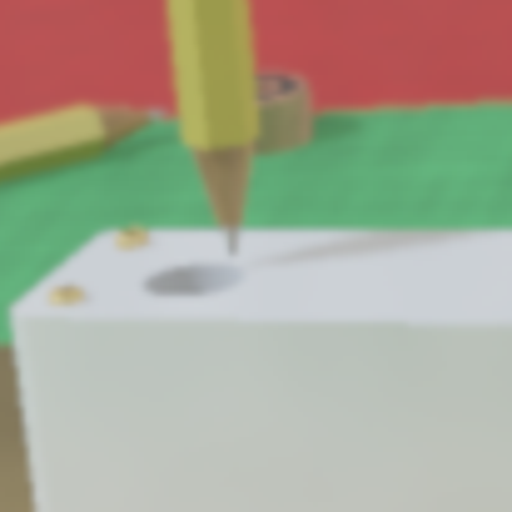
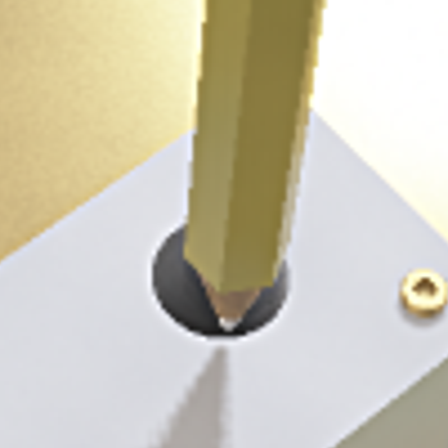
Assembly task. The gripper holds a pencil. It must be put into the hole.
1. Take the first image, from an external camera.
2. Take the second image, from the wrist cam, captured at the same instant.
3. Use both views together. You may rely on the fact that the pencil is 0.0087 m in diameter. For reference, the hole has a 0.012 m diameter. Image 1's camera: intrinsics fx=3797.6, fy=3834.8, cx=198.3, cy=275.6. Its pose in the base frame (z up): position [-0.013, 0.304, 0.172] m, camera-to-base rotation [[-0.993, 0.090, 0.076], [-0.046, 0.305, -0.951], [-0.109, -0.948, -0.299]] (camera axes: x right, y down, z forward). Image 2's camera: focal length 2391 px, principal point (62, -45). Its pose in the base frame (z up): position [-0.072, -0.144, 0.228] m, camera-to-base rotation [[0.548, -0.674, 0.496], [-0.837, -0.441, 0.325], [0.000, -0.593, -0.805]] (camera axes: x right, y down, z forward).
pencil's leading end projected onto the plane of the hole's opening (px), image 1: (234, 267)

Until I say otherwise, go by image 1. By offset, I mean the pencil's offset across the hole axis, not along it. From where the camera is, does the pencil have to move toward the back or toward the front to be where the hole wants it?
front

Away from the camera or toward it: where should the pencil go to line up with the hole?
Toward it
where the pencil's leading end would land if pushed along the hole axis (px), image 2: (227, 333)
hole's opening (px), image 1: (194, 279)
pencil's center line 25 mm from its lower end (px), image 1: (211, 37)

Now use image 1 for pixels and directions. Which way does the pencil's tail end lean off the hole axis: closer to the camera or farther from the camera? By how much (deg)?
0 degrees
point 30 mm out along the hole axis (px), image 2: (241, 87)
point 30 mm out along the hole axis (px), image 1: (164, 18)

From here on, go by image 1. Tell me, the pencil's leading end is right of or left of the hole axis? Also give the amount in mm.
right, 4.6 mm

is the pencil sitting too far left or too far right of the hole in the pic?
too far right
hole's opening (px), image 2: (220, 276)
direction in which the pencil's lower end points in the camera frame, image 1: [0.10, 0.95, 0.30]
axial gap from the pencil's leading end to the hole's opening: 1.5 mm
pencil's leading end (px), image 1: (233, 254)

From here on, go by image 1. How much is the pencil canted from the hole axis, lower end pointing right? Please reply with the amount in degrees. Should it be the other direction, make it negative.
-1
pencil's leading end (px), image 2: (227, 325)
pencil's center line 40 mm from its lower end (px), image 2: (258, 68)
